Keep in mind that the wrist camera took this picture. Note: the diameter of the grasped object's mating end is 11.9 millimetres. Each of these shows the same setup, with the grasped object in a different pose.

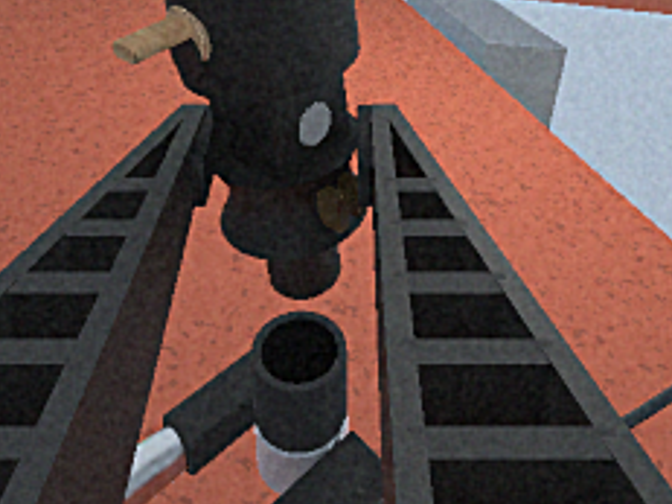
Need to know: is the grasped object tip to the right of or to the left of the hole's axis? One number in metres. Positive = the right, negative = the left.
0.0014
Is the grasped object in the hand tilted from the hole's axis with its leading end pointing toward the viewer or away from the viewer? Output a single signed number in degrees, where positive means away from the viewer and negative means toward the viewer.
-2
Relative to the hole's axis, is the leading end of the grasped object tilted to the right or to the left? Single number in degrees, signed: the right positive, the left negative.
6
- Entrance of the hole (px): (299, 348)

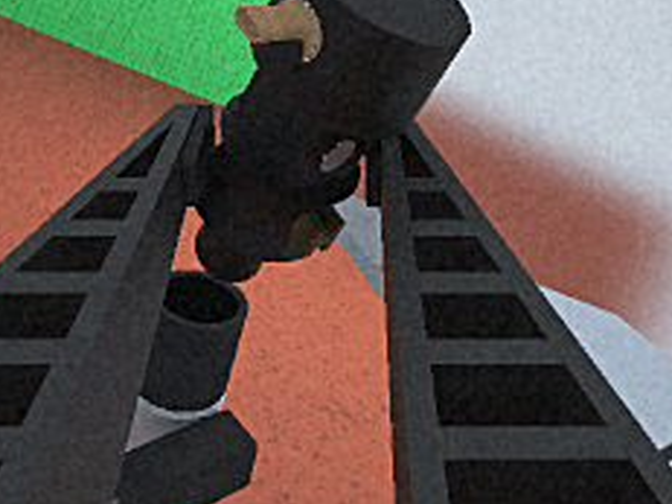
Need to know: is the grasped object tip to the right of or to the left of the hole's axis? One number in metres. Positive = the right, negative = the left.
0.0024
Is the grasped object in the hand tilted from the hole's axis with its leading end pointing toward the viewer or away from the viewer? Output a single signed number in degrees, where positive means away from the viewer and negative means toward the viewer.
19
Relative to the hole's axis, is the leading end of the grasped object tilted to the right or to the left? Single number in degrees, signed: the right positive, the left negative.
-12
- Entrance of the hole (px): (199, 297)

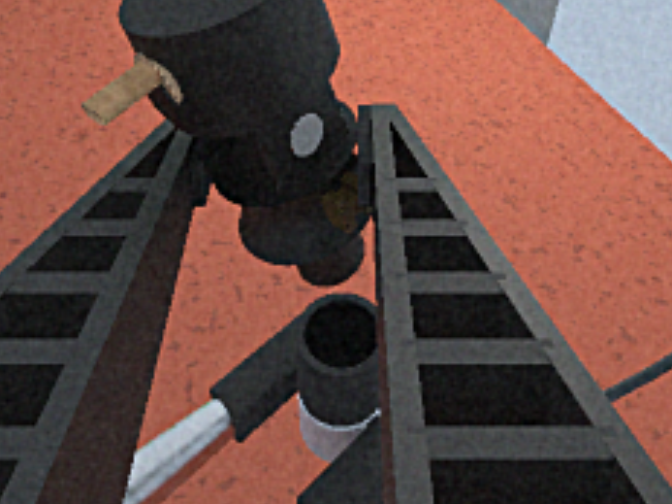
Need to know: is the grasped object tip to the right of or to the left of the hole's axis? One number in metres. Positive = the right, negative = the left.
-0.0015
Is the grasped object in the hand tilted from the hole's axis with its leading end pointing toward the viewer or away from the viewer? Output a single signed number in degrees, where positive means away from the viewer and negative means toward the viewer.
0
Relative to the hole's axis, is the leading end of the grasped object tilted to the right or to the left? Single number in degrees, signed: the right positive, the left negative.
17
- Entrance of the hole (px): (341, 331)

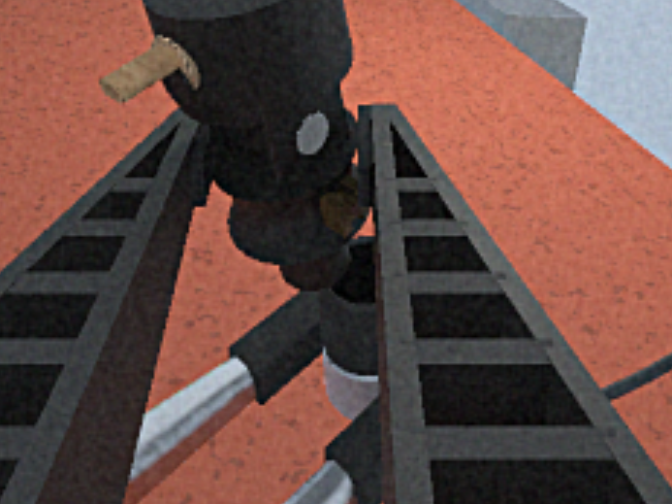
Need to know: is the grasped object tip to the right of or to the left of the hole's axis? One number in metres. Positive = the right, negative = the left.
-0.0083
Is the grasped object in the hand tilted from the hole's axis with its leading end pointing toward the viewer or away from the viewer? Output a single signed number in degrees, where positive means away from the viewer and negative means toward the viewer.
4
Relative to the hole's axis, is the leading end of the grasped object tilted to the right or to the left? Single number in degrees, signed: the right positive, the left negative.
8
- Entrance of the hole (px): (365, 271)

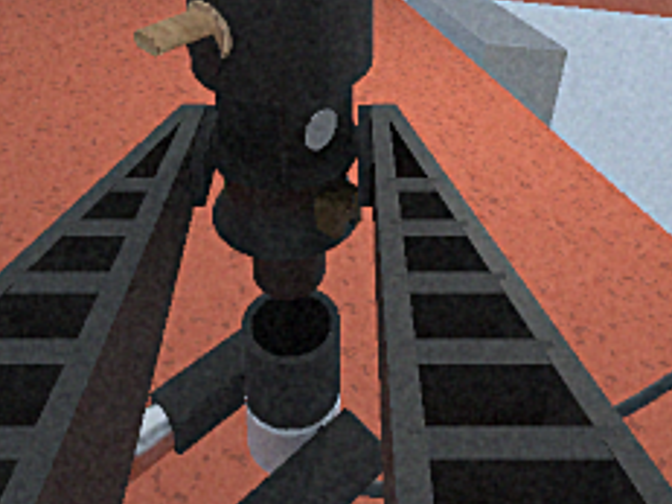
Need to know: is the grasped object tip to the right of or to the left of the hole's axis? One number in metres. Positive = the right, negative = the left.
0.0000
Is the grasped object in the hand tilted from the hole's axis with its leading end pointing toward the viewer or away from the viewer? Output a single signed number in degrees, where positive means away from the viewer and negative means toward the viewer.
0
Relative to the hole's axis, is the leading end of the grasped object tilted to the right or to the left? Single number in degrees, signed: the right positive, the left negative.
0
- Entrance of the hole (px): (291, 322)

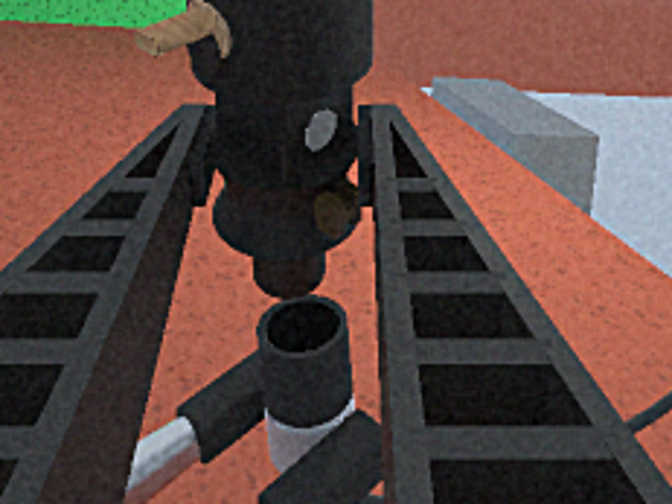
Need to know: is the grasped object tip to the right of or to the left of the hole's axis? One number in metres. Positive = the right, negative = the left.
-0.0013
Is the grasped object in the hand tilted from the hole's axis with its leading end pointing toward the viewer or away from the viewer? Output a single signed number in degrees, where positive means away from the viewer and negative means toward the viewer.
8
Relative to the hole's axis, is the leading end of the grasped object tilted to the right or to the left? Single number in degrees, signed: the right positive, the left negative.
-3
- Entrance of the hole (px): (302, 324)

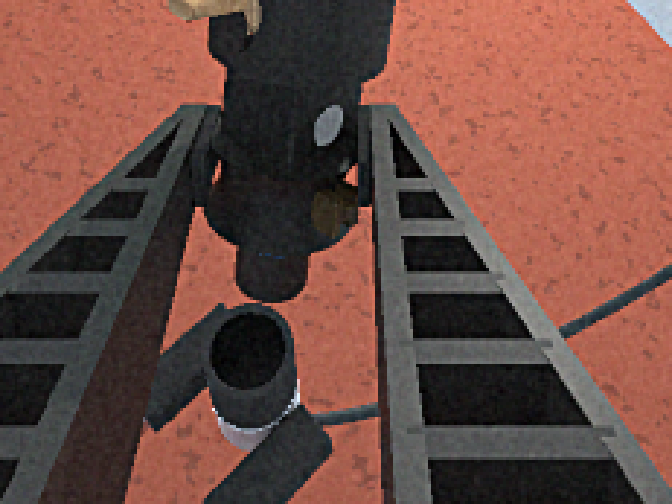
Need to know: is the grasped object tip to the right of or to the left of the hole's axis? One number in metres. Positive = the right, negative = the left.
0.0056
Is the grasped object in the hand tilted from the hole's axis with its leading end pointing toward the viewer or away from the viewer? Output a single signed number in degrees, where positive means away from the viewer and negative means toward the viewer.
-23
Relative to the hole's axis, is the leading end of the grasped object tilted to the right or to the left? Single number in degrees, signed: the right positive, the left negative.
-13
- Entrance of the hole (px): (247, 348)
